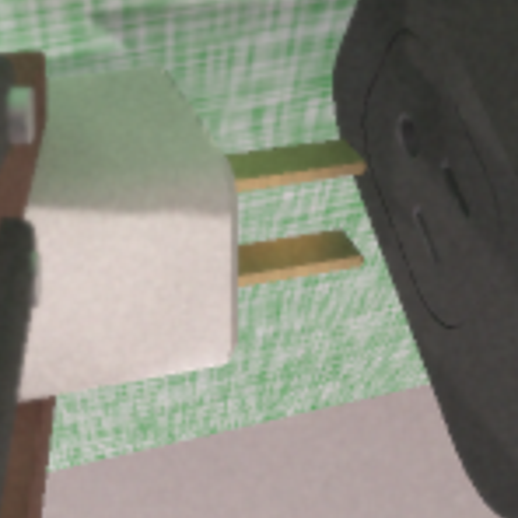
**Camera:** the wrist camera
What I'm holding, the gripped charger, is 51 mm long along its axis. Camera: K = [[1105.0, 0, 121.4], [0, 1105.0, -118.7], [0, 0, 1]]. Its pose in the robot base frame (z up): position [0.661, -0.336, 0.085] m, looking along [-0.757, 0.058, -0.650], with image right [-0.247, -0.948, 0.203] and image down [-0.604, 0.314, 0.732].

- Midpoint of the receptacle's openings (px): [424, 177]
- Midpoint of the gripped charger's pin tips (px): [338, 181]
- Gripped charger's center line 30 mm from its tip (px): [111, 215]
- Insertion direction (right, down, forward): [0.98, -0.10, 0.19]
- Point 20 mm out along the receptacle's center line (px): [276, 201]
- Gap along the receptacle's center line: 11 mm
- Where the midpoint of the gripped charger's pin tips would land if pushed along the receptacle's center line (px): [416, 168]
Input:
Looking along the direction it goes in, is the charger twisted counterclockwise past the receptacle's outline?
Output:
Yes.
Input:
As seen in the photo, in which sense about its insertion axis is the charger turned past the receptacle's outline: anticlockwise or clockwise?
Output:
anticlockwise
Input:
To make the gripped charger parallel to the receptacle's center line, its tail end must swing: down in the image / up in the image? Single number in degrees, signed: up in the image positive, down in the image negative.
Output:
-0.7
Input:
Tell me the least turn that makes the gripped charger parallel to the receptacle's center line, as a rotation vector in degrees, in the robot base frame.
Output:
[0, 0, 2]
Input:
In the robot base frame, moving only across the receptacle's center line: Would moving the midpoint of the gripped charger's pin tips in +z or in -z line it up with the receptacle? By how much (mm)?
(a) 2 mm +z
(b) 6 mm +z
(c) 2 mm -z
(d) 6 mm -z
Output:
a
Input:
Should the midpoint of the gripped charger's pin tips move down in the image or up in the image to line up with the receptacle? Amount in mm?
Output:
Down, 1 mm
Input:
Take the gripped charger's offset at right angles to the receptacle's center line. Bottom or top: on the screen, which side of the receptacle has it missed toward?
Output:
top
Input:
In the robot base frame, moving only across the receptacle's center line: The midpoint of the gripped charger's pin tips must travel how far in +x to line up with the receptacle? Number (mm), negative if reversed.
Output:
1
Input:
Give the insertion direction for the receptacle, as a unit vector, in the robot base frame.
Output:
[-0.33, -0.95, 0.00]
